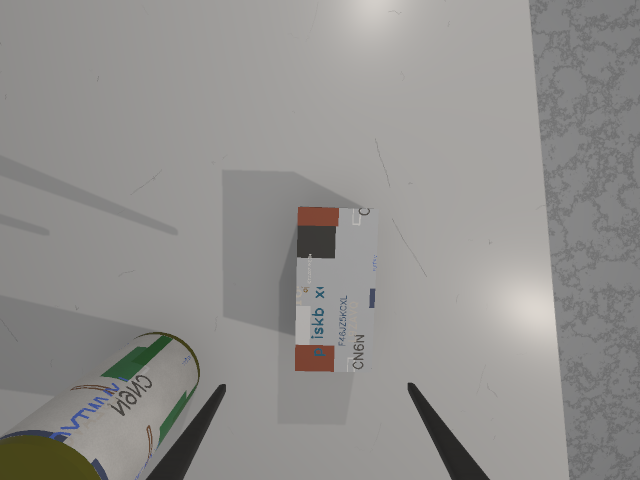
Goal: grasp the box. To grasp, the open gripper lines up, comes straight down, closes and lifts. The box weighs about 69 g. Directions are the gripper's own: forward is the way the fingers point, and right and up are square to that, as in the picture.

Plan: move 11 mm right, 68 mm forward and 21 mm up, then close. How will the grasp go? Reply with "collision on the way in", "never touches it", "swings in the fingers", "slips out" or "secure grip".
never touches it
